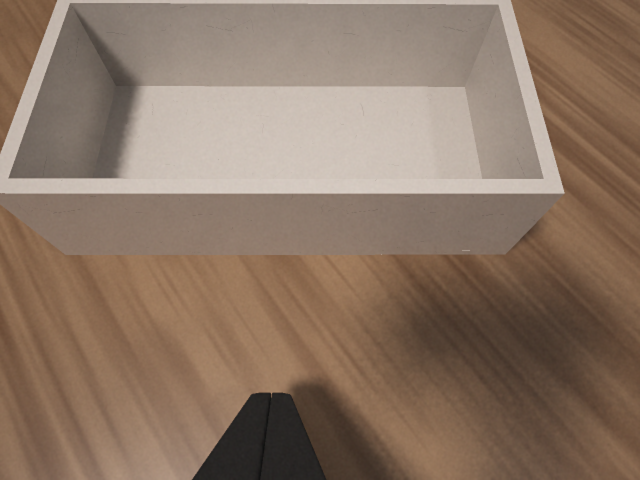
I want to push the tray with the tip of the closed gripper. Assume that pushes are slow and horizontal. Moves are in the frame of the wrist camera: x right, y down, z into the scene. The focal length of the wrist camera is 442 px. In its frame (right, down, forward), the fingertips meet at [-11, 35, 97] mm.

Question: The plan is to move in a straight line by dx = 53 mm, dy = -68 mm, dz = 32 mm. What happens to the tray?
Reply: It slides, and turns counterclockwise by about 20° (seen from above).

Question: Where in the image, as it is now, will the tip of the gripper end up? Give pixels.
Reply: [463, 127]

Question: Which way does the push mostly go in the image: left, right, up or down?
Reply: up

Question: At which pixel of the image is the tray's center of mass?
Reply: [286, 136]

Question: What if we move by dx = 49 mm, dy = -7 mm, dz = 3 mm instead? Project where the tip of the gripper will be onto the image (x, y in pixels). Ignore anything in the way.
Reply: [488, 364]

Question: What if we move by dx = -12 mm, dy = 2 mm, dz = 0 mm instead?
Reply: [217, 409]
